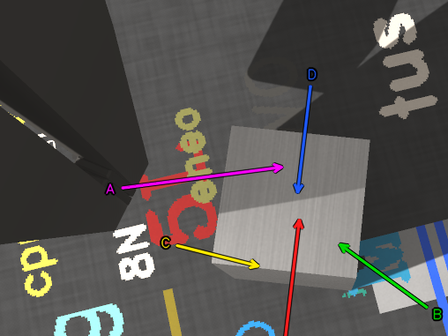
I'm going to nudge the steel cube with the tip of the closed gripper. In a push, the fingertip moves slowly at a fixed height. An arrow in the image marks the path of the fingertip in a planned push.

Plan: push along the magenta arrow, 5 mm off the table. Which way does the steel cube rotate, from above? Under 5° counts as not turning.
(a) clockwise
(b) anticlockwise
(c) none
a
